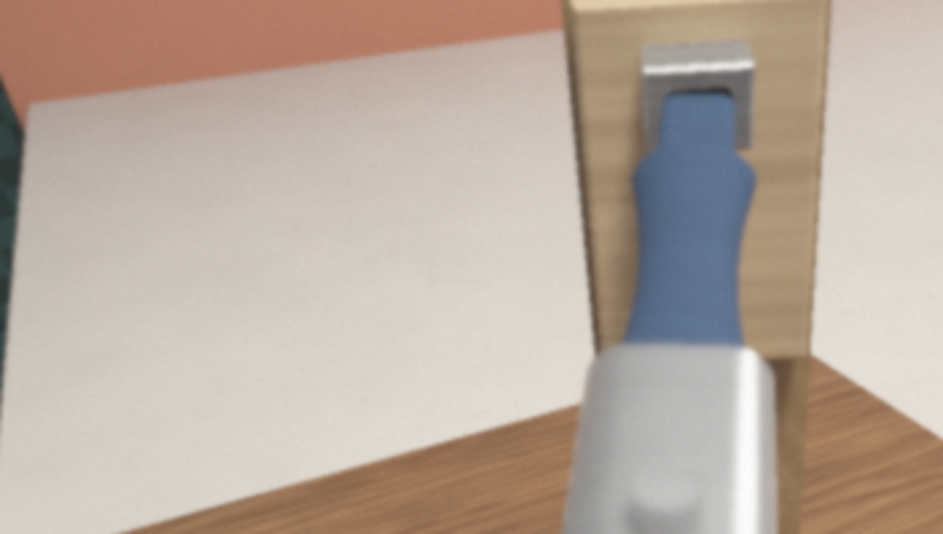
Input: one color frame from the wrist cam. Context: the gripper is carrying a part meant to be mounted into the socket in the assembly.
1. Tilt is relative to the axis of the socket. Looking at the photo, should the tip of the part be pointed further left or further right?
It should be pointed further left.
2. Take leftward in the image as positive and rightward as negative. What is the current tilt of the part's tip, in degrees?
-4°
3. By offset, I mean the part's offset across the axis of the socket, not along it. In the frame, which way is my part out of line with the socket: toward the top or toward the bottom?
top
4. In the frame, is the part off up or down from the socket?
up
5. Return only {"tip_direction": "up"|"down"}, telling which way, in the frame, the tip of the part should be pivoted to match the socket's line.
{"tip_direction": "down"}
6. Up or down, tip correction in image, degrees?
Down 14°
